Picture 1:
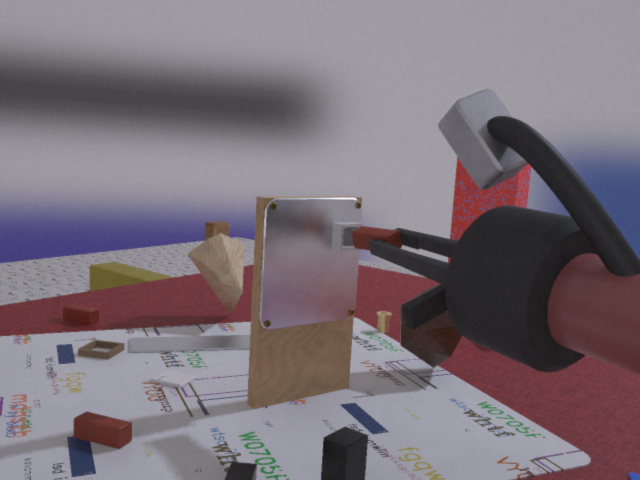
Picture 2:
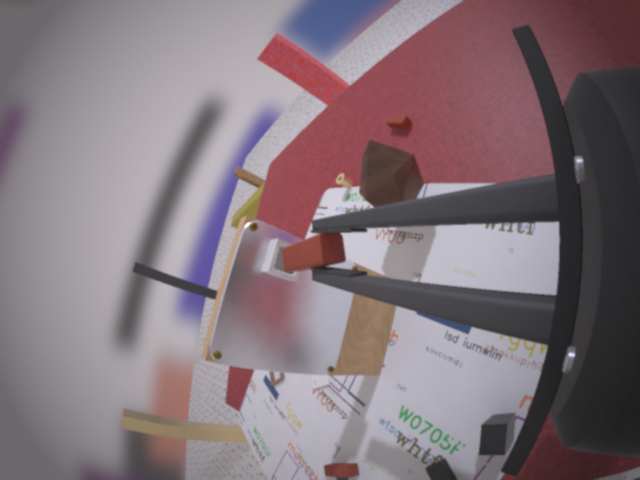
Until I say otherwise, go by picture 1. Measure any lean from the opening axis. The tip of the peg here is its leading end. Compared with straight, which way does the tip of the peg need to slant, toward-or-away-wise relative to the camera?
Away from the camera
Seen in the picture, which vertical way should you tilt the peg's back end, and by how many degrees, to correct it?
Down, 4°
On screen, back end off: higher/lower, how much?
Higher, 4°
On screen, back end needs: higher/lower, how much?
Lower, 4°
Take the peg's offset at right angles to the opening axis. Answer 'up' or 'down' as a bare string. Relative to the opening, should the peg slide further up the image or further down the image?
down
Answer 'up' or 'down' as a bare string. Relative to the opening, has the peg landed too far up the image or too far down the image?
up
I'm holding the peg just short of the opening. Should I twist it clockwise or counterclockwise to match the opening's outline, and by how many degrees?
Clockwise, 21 degrees.
